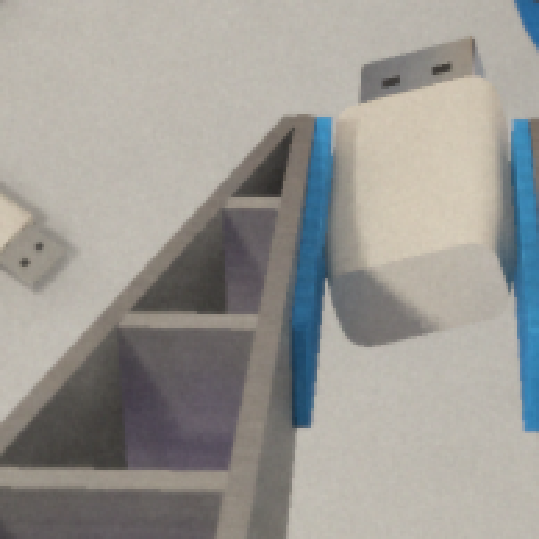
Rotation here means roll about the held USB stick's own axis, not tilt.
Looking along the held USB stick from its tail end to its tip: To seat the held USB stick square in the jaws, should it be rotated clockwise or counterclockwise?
Clockwise
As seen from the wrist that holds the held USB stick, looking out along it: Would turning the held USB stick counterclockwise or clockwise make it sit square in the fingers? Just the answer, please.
Clockwise
